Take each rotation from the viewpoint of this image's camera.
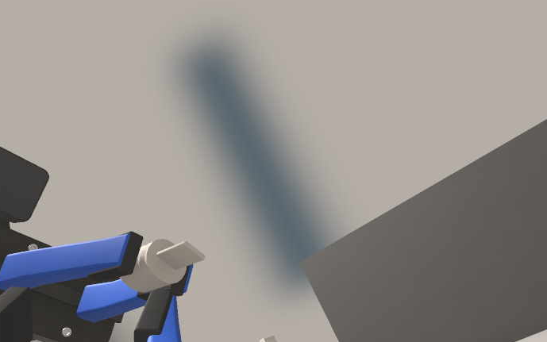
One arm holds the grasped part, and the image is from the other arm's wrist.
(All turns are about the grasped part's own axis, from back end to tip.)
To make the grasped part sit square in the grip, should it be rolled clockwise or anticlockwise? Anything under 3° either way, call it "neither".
Anticlockwise
